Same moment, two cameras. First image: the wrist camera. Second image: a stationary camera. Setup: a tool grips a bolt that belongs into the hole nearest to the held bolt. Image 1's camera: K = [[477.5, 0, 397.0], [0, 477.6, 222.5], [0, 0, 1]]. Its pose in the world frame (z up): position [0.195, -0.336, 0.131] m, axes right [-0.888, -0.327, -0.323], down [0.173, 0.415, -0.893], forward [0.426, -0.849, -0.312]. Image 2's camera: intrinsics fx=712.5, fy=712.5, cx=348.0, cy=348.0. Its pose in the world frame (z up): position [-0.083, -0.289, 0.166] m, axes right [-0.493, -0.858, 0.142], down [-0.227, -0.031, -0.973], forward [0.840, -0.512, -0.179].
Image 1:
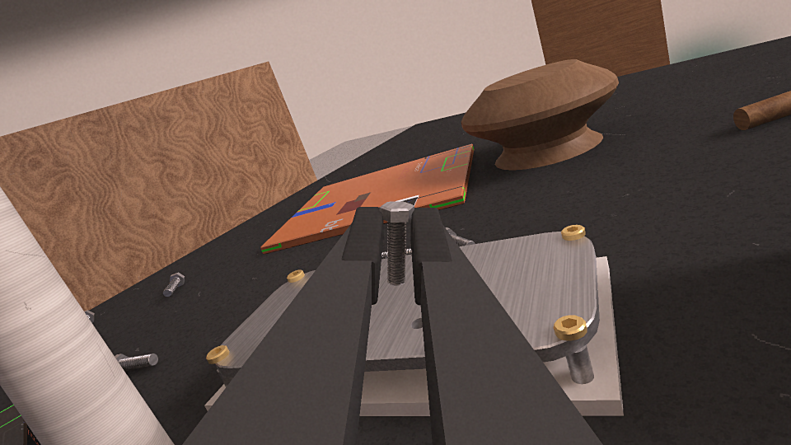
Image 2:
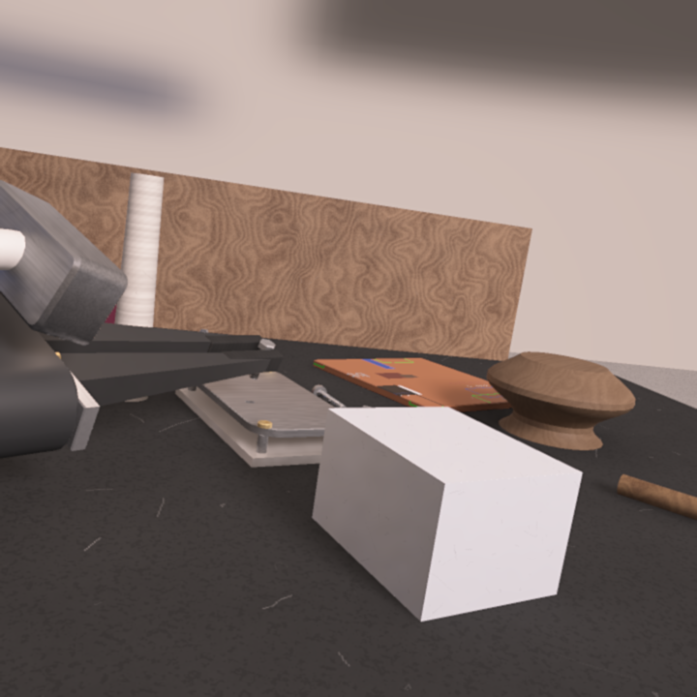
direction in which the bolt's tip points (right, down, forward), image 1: [-0.01, 0.95, 0.31]
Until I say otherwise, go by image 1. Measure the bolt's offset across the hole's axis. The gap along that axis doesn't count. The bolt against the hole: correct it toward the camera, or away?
toward the camera
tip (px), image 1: (396, 282)
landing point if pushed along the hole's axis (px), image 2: (250, 400)
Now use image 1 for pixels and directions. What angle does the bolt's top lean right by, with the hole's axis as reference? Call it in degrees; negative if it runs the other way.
19.5
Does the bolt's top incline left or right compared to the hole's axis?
right
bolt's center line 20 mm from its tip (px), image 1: (397, 210)
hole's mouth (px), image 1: (420, 323)
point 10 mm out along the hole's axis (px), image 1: (408, 291)
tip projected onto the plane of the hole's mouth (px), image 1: (410, 320)
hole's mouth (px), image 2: (249, 401)
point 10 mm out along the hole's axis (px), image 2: (252, 383)
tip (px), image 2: (253, 377)
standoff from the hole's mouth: 12.4 mm
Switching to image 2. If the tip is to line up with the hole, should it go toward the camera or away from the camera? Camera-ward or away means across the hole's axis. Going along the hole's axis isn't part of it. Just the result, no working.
toward
